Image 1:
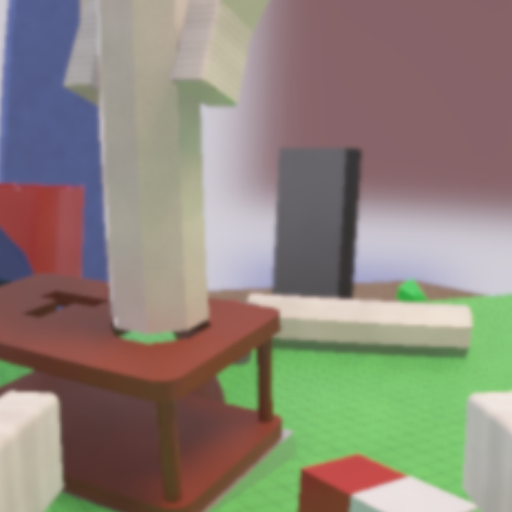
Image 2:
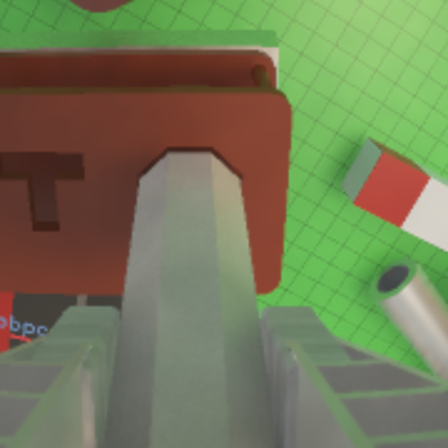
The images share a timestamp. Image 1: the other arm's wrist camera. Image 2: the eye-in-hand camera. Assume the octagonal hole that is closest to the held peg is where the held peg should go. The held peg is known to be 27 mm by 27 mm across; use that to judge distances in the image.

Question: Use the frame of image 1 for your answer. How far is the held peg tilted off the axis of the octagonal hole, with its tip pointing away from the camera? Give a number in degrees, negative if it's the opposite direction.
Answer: 0
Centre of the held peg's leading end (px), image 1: (159, 317)
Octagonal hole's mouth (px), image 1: (160, 324)
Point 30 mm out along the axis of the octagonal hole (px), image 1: (154, 224)
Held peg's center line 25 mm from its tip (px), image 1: (154, 233)
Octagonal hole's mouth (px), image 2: (190, 193)
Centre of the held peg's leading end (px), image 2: (189, 197)
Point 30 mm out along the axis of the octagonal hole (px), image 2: (190, 251)
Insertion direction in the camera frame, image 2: [0.00, -0.40, 0.92]
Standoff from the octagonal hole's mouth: 2 mm
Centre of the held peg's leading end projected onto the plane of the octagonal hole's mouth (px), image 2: (189, 193)
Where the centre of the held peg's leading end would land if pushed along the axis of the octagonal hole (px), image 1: (159, 324)

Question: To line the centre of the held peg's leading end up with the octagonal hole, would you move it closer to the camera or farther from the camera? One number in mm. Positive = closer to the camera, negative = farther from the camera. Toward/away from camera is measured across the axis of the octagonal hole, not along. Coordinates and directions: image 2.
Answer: 0
